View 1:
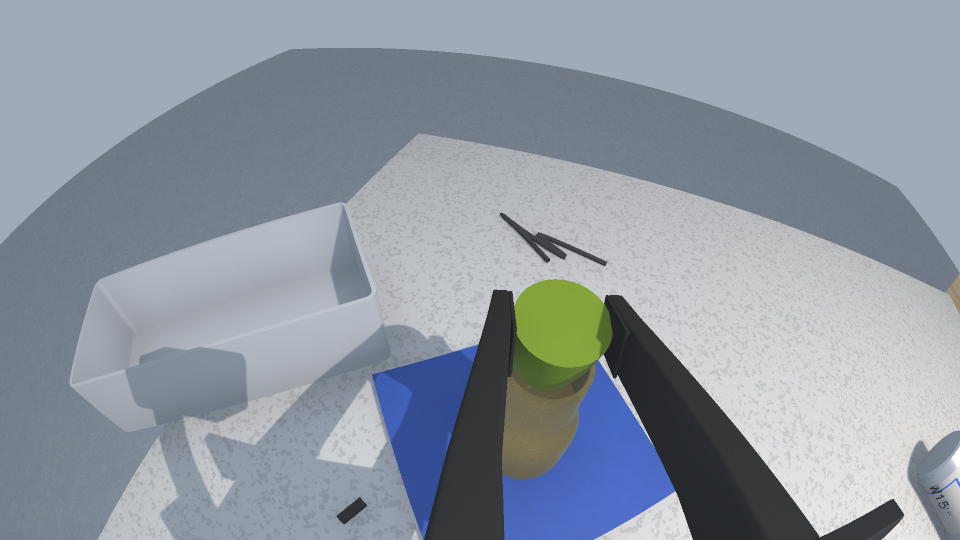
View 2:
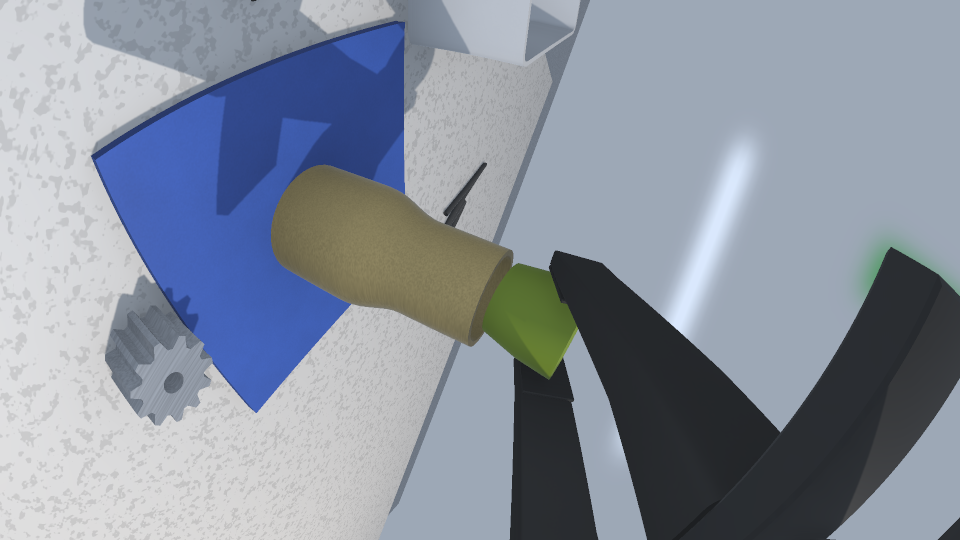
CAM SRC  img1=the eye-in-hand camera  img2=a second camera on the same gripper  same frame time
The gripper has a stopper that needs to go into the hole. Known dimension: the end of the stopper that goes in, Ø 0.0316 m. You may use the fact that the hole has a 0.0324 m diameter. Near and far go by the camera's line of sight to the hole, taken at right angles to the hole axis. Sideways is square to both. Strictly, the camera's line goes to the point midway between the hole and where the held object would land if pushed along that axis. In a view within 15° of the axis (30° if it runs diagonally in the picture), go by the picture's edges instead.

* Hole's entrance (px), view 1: x=550, y=362
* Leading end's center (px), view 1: x=545, y=358
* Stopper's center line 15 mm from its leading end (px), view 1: x=555, y=339
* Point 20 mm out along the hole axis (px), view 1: x=560, y=331
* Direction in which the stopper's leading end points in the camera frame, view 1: [-0.08, 0.65, 0.76]
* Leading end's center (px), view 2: x=502, y=297
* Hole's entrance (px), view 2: x=491, y=298
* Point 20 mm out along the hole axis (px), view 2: x=545, y=321
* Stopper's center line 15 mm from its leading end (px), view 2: x=541, y=318
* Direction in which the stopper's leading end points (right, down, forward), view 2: [-0.84, -0.43, 0.32]
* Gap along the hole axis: 4 mm
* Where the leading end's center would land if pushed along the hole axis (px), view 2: x=493, y=293
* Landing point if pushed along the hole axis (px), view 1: x=543, y=363

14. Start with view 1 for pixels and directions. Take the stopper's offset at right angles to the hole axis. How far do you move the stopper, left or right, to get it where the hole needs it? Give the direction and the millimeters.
2 mm right

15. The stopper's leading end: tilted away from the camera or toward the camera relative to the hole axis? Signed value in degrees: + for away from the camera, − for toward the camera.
4

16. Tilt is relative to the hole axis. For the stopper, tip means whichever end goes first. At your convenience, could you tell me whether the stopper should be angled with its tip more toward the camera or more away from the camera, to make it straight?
Toward

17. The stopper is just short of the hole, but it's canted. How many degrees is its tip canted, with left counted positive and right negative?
+4°
